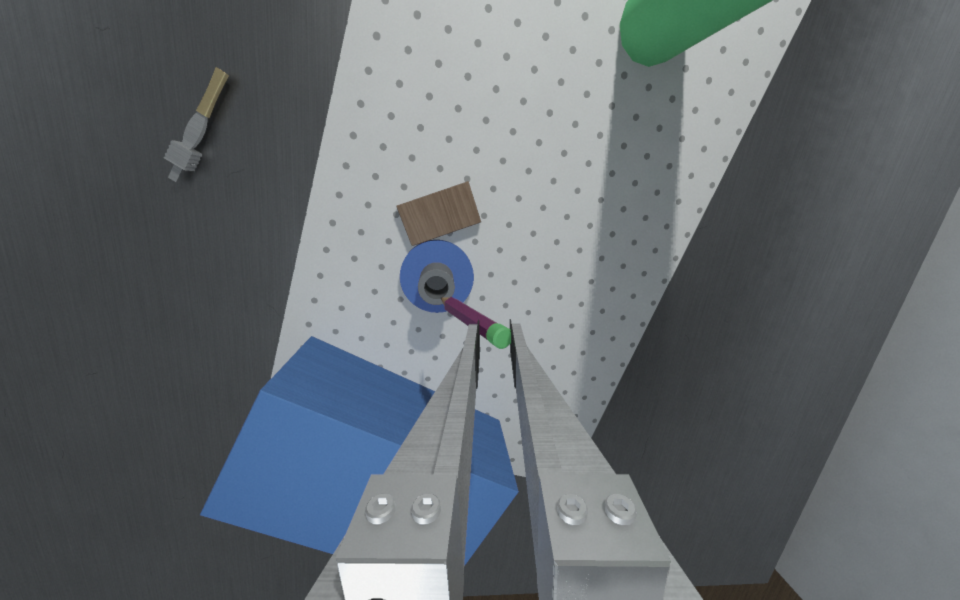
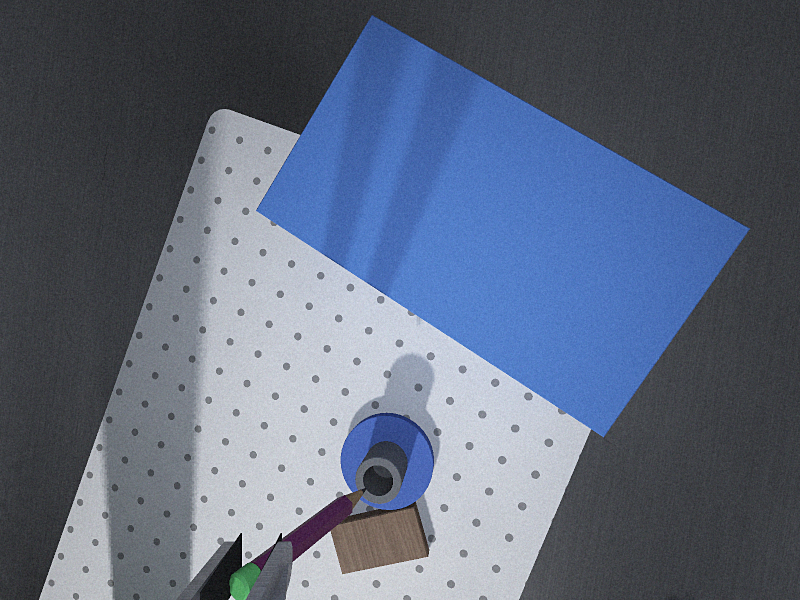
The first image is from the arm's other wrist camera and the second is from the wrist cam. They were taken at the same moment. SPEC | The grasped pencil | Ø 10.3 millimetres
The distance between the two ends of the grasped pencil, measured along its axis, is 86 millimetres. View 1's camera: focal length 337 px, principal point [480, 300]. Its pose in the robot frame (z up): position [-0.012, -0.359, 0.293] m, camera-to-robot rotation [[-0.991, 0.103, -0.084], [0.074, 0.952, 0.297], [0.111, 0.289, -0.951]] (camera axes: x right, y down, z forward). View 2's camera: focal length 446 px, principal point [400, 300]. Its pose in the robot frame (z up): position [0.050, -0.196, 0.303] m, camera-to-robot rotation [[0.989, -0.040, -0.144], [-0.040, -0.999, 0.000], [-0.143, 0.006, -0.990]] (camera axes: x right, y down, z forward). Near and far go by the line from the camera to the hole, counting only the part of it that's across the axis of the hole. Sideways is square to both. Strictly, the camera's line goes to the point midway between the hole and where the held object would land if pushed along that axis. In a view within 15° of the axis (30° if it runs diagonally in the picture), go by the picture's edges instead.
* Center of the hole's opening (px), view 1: [436, 287]
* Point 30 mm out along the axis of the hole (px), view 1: [435, 299]
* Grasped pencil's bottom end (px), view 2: [365, 489]
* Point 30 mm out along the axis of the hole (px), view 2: [366, 505]

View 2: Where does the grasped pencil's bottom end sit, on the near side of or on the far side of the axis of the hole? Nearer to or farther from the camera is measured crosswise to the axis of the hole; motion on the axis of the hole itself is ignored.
Near side

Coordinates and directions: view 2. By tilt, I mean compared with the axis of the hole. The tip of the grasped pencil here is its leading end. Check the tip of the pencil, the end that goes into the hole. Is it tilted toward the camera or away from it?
Toward the camera

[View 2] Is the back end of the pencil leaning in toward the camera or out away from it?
away
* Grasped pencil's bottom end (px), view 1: [441, 298]

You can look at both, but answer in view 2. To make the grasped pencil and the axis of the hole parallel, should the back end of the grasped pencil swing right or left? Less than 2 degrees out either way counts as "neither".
Right
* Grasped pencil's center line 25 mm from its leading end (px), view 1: [454, 306]
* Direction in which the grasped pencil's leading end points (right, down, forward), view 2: [0.46, -0.04, 0.89]
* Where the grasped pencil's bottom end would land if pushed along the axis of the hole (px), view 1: [441, 291]
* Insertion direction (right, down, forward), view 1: [-0.11, -0.29, 0.95]
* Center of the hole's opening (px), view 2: [378, 480]
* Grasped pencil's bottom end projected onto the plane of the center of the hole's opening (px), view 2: [372, 475]
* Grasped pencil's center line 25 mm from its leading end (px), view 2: [337, 510]
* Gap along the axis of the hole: 18.0 mm
